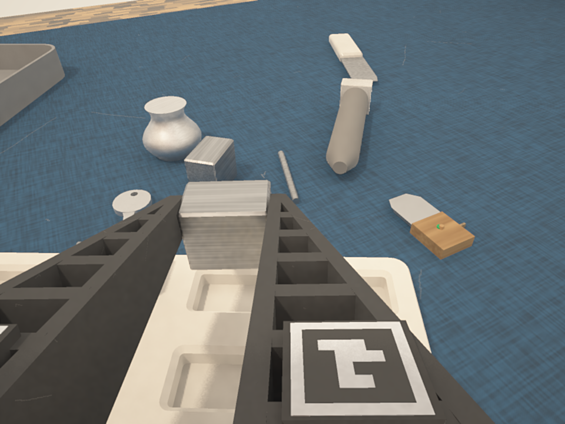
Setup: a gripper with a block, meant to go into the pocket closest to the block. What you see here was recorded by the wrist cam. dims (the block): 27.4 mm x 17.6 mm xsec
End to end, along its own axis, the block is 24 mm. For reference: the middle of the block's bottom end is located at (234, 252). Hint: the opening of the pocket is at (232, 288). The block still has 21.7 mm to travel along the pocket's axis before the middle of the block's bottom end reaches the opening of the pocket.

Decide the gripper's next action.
Turn the block 2° clockwise, as seen from its back end. Move the block 2 mm to the left and 3 mm further from the camera. Then push it straight in.
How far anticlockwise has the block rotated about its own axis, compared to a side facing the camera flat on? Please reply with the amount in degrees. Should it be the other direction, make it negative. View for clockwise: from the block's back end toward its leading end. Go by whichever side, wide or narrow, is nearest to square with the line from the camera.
-12
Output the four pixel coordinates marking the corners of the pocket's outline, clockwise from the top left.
(200, 270), (270, 271), (267, 308), (190, 307)
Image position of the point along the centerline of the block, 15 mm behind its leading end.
(228, 218)
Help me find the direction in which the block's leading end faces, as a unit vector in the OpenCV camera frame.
[0.04, 0.77, 0.63]
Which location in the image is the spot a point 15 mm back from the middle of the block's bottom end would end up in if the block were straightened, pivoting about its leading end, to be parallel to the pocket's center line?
(229, 218)
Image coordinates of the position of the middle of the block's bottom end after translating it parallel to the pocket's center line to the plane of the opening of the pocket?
(239, 293)
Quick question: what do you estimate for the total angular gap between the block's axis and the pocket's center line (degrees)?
1
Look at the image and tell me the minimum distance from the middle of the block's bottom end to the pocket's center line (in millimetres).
4
